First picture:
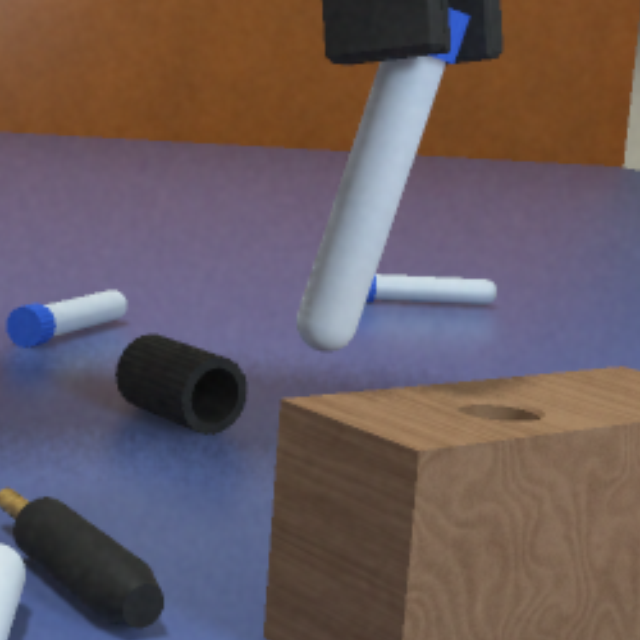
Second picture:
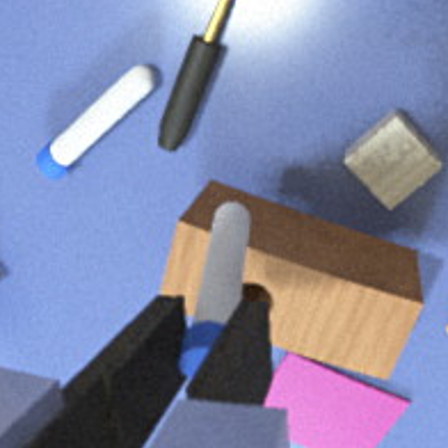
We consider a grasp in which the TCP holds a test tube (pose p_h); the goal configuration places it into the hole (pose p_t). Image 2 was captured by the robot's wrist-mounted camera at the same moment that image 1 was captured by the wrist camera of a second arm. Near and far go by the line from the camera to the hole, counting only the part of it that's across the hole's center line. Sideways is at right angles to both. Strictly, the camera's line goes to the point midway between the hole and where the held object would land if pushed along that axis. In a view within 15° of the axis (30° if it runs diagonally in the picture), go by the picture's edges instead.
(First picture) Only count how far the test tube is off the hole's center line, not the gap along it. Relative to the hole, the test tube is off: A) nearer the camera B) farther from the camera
B
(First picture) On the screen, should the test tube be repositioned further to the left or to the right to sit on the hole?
It should be repositioned further to the right.
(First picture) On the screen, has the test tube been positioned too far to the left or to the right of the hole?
It has been positioned too far to the left.
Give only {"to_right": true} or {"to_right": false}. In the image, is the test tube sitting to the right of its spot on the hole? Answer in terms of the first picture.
{"to_right": false}
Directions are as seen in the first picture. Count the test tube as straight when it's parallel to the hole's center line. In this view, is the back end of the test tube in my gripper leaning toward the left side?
No
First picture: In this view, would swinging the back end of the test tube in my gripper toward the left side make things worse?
No
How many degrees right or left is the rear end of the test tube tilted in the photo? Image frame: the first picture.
14° right.
